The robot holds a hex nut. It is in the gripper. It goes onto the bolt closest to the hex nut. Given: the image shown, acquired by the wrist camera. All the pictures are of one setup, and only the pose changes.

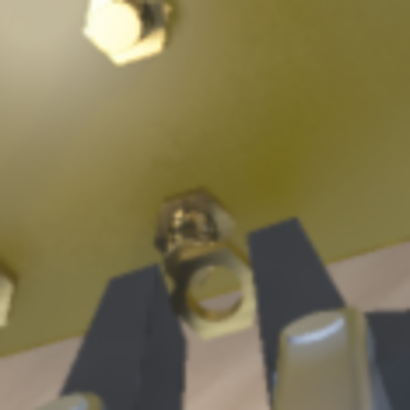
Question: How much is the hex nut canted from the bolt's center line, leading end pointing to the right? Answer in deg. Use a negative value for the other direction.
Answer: +2
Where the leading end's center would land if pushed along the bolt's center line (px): [217, 281]
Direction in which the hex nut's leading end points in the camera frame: [0.01, -0.17, 0.99]

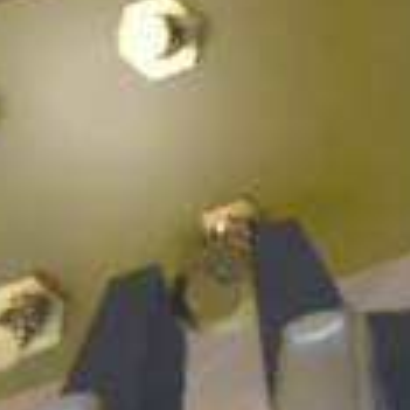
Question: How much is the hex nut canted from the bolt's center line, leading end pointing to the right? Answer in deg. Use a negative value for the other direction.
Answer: +1
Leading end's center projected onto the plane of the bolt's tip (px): [219, 277]
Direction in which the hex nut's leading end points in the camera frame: [0.05, -0.15, 0.99]

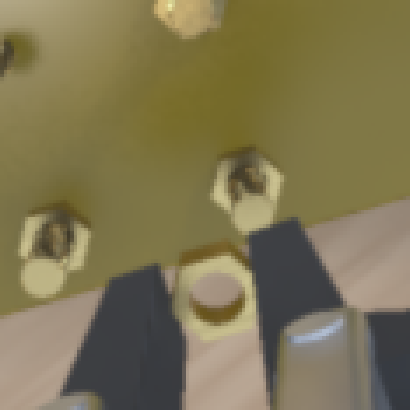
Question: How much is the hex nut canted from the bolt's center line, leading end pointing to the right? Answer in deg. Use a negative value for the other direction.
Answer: 0
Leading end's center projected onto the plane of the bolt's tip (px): [211, 221]
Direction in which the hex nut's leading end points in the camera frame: [-0.07, -0.32, 0.94]

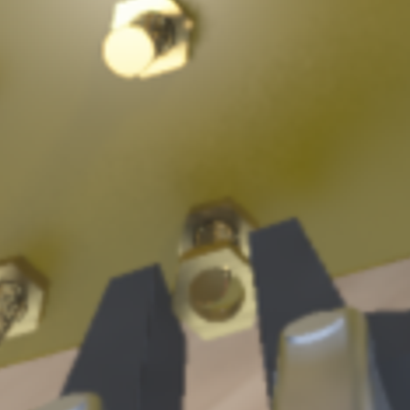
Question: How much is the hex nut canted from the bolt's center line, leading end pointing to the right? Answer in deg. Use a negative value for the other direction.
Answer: -5
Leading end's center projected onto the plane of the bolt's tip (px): [218, 276]
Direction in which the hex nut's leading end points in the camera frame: [-0.04, -0.19, 0.98]
